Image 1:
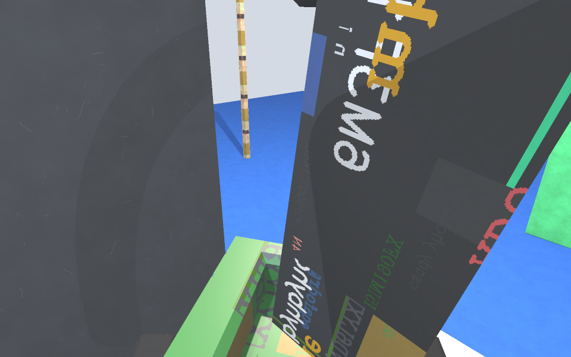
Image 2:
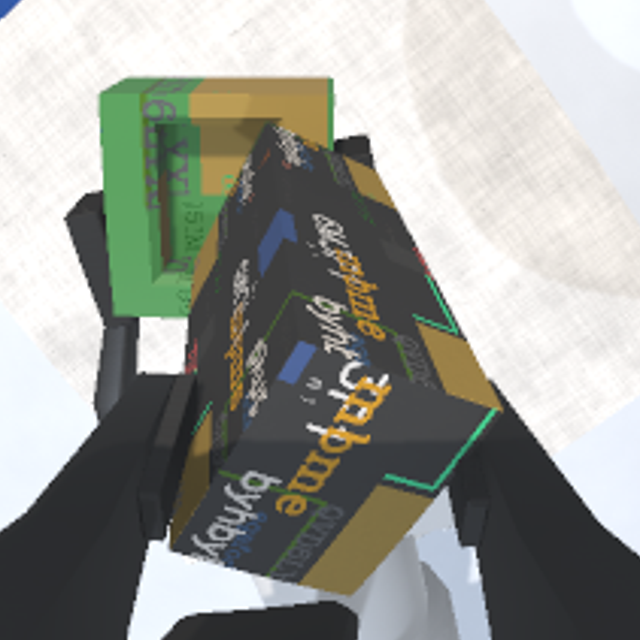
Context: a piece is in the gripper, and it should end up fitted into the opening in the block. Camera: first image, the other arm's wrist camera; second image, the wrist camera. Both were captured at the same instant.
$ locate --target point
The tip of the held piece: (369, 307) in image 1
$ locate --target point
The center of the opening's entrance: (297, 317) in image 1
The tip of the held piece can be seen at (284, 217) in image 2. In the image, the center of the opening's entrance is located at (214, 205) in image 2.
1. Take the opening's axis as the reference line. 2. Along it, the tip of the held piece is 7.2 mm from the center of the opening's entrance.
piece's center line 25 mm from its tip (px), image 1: (406, 214)
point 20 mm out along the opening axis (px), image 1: (299, 247)
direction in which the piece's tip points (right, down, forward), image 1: [-0.10, 0.82, 0.56]
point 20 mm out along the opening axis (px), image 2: (198, 240)
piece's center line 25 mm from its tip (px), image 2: (293, 277)
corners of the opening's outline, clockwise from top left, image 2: (152, 126), (273, 127), (273, 280), (160, 276)
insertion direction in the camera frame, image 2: [0.03, -0.24, 0.97]
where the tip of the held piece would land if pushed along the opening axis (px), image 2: (285, 206)
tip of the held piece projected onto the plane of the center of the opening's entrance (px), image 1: (364, 331)

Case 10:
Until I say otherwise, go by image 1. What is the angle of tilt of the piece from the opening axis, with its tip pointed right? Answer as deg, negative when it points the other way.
-6

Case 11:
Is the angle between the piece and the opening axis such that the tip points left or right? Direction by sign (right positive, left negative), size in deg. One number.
-6

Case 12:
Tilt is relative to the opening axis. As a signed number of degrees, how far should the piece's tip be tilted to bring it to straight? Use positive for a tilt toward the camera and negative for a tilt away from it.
+4°

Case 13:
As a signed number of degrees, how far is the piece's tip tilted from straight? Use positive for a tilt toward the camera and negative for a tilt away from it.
-4°

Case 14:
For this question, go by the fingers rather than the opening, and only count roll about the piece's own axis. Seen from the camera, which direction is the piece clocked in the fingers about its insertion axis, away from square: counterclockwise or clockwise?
clockwise

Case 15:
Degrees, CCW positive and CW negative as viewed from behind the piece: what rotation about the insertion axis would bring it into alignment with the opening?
26°

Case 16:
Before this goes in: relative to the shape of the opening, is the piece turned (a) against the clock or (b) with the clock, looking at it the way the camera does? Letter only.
b

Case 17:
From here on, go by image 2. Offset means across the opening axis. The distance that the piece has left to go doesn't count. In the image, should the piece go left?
Yes

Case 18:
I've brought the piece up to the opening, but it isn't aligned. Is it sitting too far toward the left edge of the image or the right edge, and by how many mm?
The right edge, 14 mm
